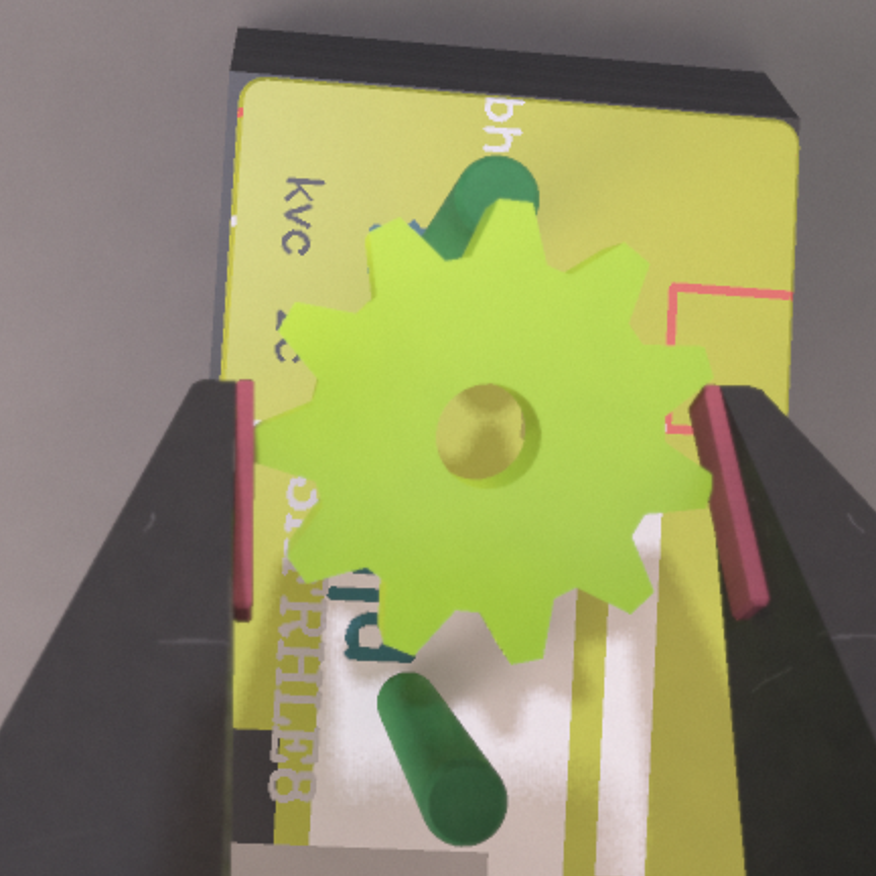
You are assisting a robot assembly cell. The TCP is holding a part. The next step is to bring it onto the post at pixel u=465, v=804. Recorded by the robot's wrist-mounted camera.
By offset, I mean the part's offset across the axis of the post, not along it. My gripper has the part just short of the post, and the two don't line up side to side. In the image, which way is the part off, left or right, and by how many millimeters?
Right, 1 mm
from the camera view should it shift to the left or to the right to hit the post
to the left
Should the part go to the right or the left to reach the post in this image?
The left
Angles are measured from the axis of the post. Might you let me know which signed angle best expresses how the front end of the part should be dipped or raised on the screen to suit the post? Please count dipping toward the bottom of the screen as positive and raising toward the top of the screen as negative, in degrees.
+7°
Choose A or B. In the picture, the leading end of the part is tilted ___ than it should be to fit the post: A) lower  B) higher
B
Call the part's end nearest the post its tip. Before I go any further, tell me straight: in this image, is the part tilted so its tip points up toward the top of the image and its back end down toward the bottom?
Yes
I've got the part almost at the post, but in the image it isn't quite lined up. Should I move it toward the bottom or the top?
bottom
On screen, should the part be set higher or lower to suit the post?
lower
